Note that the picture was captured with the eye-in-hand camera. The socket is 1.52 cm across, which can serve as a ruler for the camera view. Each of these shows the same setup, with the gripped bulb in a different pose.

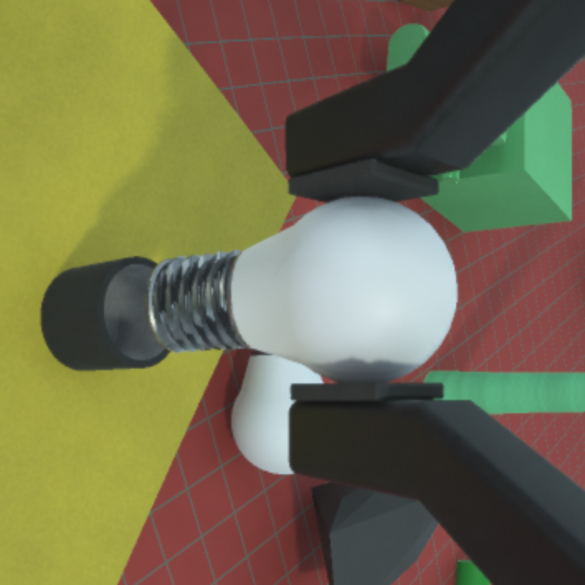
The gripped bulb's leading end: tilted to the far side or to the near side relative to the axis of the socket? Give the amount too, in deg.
12° to the near side
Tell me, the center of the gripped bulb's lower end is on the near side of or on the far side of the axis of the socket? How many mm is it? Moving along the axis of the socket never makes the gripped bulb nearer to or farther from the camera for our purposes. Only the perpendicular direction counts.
4.0 mm to the near side
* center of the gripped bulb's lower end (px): (171, 305)

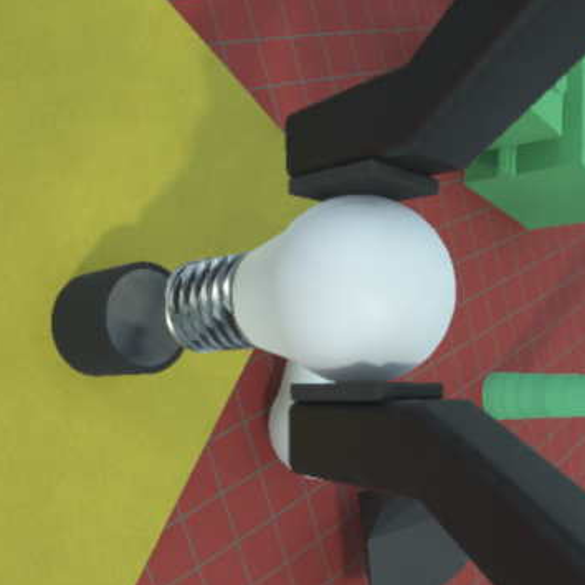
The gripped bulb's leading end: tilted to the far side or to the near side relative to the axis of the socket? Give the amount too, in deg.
7° to the near side
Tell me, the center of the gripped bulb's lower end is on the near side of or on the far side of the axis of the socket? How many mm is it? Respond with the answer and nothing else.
2.3 mm to the far side
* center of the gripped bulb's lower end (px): (193, 306)

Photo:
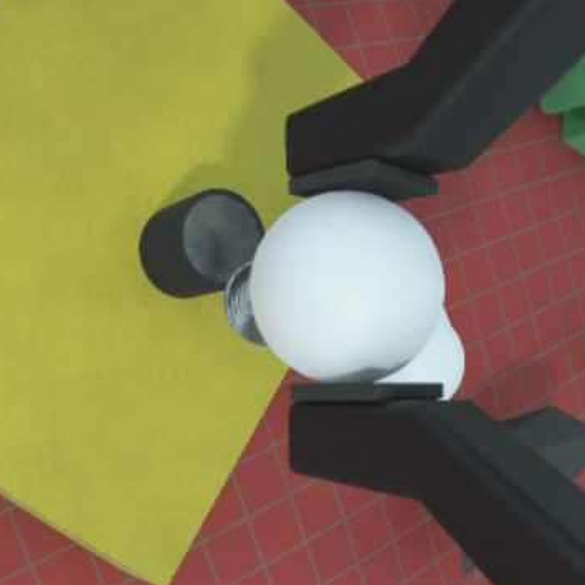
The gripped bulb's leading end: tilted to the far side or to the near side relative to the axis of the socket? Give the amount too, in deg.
12° to the far side
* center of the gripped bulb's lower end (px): (264, 302)

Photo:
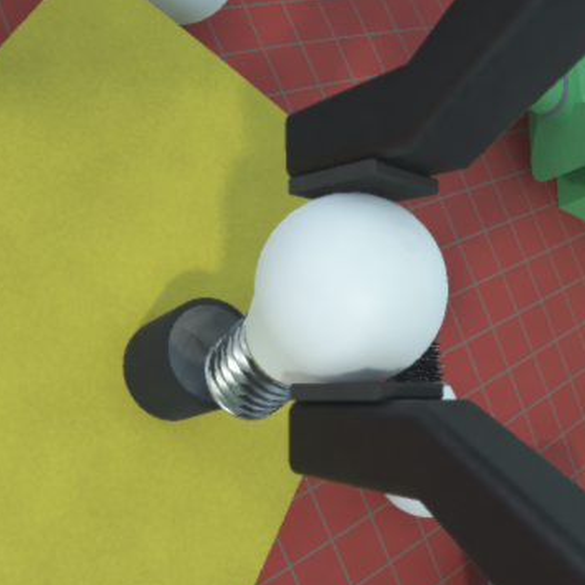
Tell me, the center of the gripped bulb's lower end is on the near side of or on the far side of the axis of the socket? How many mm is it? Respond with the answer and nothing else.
1.4 mm to the far side
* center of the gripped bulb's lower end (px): (242, 380)

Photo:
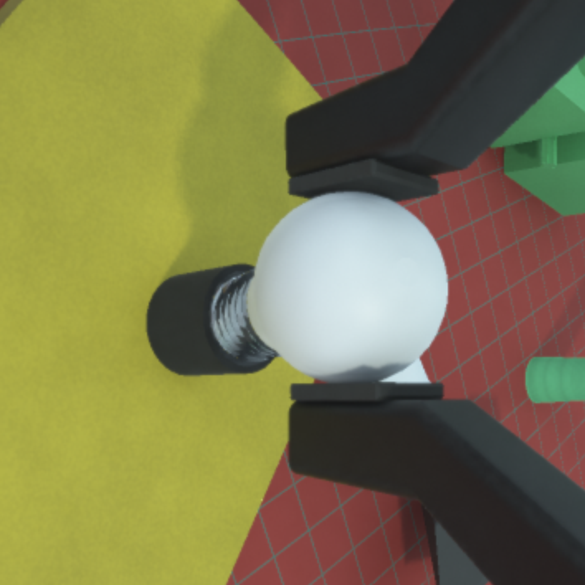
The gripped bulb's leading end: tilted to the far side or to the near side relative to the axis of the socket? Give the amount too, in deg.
16° to the far side
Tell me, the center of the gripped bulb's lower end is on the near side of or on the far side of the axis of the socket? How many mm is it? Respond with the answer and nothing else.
1.6 mm to the near side
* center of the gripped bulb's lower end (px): (248, 318)

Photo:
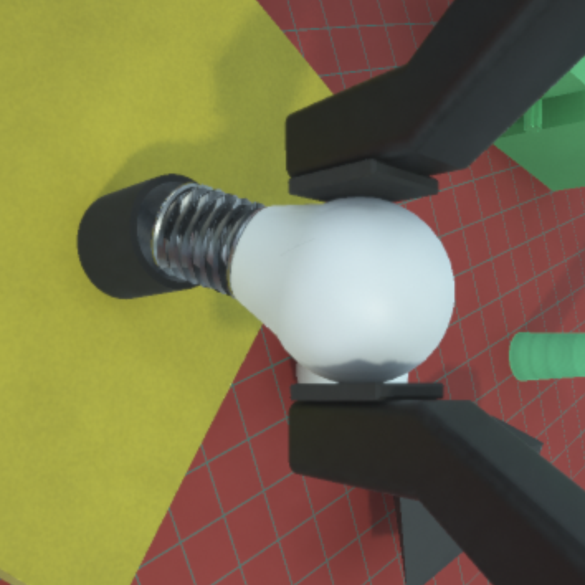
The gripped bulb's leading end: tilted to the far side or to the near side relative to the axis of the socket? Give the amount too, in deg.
13° to the near side
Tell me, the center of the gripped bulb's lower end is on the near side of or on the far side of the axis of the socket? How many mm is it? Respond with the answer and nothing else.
2.4 mm to the near side
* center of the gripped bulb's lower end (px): (178, 227)

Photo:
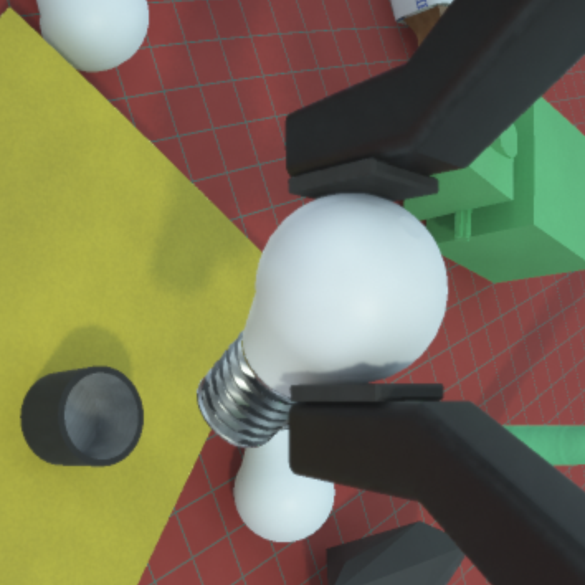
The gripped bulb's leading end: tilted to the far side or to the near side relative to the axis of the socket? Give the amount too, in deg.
2° to the far side
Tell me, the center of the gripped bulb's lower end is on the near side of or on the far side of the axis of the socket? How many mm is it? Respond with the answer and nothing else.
4.2 mm to the far side
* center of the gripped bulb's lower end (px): (235, 410)

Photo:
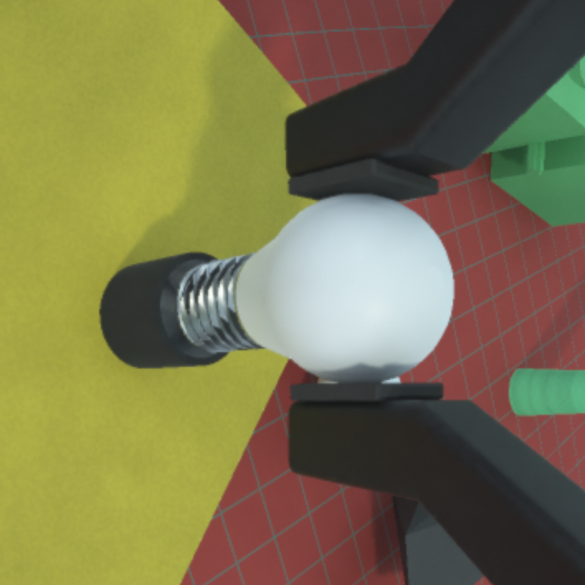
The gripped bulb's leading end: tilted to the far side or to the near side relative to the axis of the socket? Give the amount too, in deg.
0°
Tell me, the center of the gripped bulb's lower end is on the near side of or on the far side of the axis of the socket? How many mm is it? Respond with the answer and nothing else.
0.0 mm
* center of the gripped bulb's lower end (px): (209, 307)
